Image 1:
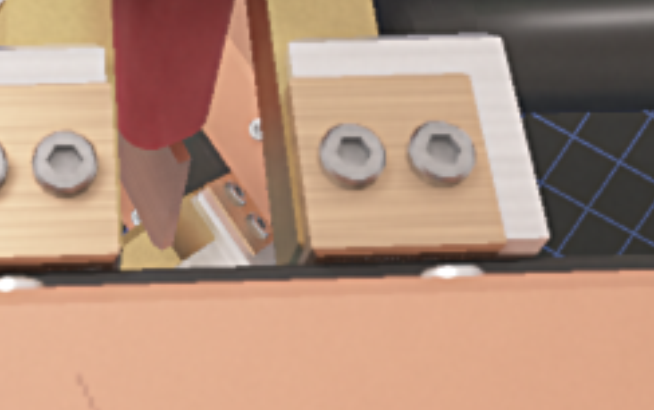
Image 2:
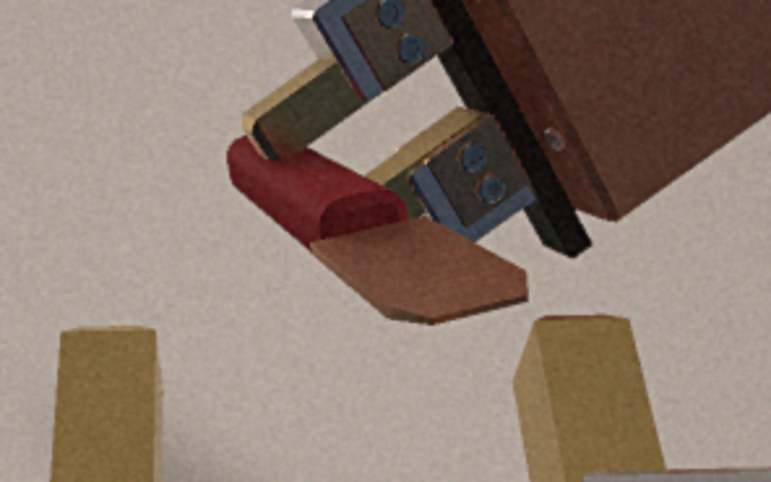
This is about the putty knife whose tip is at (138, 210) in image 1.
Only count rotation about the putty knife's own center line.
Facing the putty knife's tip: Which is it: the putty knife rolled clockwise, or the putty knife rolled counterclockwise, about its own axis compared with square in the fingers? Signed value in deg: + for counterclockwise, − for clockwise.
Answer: -23

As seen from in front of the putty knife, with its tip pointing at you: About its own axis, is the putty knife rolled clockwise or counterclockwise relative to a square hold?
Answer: clockwise

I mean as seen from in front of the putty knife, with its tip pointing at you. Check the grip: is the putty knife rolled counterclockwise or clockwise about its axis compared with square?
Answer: clockwise

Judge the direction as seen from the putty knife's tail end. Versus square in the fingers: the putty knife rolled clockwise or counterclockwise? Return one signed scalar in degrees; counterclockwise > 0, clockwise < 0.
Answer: +23
